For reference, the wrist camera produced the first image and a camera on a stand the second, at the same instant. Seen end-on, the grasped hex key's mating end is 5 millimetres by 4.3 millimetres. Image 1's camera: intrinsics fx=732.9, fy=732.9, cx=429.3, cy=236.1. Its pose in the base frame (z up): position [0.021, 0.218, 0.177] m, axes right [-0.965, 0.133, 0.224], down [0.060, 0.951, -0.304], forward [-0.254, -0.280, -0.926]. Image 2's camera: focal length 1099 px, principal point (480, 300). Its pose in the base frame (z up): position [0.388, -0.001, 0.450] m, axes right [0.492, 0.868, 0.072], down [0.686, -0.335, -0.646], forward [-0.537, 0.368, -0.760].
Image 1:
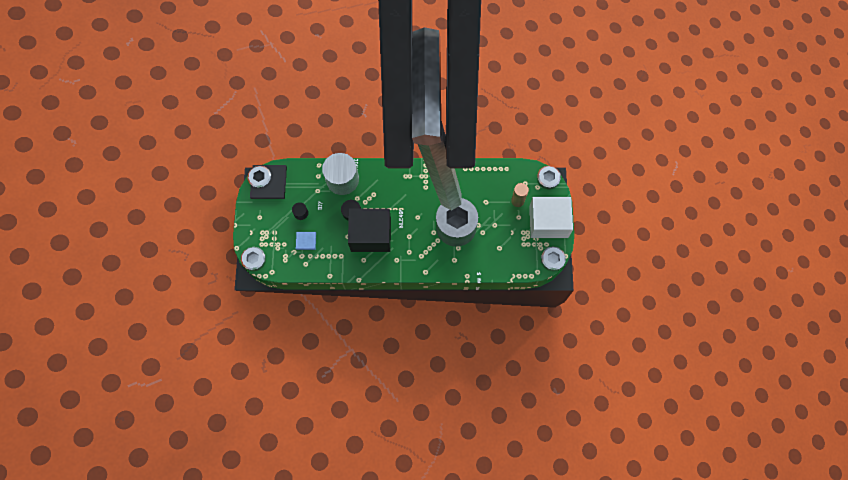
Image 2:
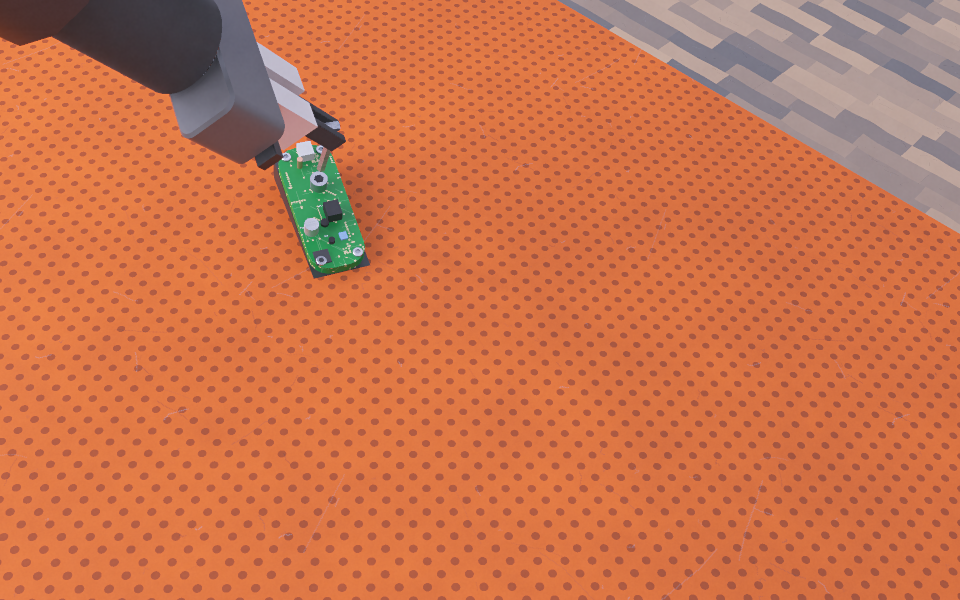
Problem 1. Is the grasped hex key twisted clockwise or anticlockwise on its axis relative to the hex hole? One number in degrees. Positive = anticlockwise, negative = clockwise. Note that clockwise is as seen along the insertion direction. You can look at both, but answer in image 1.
0
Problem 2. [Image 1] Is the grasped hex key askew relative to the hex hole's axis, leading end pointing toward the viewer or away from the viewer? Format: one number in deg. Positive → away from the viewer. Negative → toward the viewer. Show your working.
Leading end at (451, 199)
30 mm back along its center line: (436, 153)
If it were straight, that would be at (456, 137)
The difference has a component of 17.1 px toward the viewer
At about 5.27 px/mm, that's 17.1 / 5.27 = 3.2 mm
Its rear end leans asin(3.2 / 30) = 6° that way, so its leading end points away from the viewer
Answer: +6
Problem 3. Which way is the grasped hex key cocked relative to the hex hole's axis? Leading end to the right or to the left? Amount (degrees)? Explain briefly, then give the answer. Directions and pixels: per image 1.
Leading end at (451, 199)
30 mm back along its center line: (436, 153)
If it were straight, that would be at (456, 137)
The difference has a component of 18.4 px to the left
At about 5.79 px/mm, that's 18.4 / 5.79 = 3.2 mm
Its rear end leans asin(3.2 / 30) = 6° that way, so its leading end points to the right
Answer: 6° right
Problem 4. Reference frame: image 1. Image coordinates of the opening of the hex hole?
(457, 217)
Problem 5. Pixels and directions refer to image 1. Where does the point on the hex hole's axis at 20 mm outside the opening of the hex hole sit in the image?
(460, 183)
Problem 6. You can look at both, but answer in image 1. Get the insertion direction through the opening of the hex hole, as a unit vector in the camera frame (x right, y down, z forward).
[0.00, 0.31, 0.95]
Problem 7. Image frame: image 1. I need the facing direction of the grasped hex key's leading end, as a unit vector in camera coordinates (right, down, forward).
[0.12, 0.22, 0.97]
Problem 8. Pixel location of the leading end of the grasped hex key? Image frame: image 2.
(320, 168)
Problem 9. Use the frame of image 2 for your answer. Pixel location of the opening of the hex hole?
(318, 178)
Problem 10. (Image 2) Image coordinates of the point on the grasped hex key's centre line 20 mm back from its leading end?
(326, 149)
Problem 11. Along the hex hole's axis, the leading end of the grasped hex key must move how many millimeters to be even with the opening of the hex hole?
12.0 mm
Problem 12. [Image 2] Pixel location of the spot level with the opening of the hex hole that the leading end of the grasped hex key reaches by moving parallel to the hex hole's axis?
(320, 180)
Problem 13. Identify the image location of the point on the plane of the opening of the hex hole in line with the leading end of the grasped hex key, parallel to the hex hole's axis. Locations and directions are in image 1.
(449, 218)
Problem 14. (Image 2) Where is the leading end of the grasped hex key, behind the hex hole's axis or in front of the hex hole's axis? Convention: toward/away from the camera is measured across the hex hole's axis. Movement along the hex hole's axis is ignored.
in front
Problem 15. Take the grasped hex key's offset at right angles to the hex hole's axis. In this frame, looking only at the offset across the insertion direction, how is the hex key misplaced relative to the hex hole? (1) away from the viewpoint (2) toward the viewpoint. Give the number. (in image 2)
2
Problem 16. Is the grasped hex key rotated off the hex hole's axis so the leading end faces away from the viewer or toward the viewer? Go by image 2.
away
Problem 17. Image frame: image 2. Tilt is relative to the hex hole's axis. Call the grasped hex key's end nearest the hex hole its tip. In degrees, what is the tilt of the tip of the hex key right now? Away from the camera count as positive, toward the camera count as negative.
+5°
